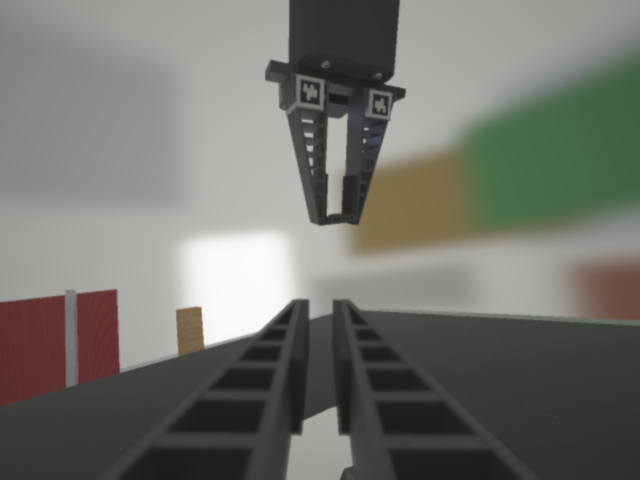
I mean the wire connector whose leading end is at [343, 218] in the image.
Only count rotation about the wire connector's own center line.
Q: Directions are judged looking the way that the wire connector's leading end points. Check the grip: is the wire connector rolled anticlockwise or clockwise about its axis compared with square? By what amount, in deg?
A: Clockwise, 4 deg
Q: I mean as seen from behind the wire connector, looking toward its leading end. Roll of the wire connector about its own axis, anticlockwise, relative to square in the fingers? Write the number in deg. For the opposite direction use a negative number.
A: -4
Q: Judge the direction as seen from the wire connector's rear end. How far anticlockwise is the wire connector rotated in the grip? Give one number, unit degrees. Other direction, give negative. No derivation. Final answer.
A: -4
